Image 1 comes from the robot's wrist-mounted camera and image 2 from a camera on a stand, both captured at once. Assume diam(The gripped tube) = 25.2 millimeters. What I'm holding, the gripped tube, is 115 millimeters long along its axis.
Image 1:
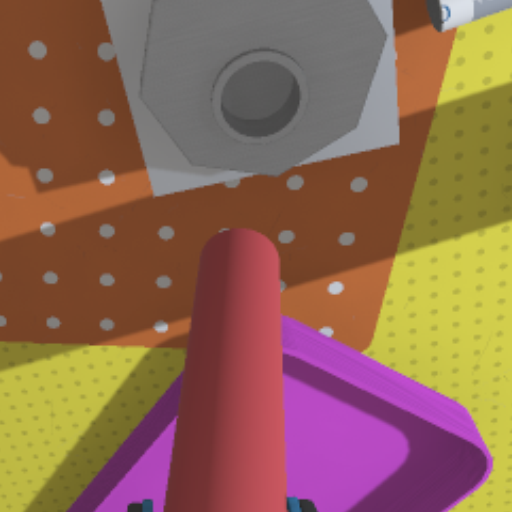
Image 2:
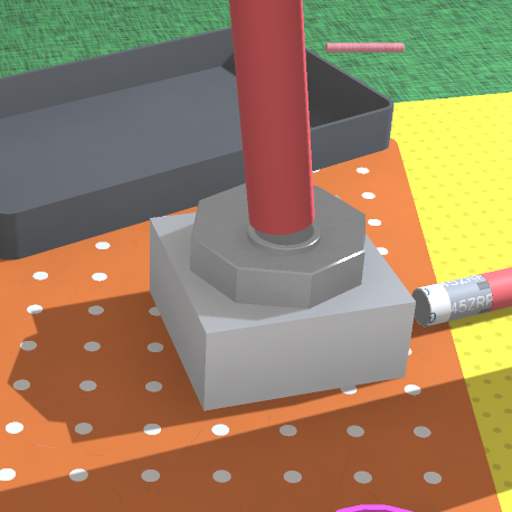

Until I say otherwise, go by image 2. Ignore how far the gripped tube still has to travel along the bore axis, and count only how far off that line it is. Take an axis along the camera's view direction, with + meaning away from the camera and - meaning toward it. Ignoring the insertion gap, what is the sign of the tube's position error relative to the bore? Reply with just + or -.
-

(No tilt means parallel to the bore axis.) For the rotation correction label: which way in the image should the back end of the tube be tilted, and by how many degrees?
Right, 7°

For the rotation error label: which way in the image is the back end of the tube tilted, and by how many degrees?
Left, 7°

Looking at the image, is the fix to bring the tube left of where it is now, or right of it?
The fix is to bring it right.

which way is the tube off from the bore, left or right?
left
